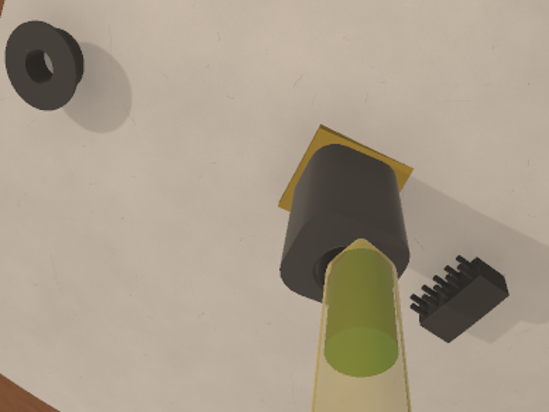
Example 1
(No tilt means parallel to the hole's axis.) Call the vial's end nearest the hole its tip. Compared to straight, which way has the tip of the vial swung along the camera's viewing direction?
Away from the camera
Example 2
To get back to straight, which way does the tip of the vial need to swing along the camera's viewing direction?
Toward the camera
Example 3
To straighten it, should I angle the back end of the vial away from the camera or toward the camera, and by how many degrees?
Away from the camera, 3 degrees
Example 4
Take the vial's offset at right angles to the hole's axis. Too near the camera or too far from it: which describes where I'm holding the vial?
Too near the camera.
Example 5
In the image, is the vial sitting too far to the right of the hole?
Yes
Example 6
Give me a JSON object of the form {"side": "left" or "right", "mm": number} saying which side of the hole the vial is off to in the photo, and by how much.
{"side": "right", "mm": 5.0}
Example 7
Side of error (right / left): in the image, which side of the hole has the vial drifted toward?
Right
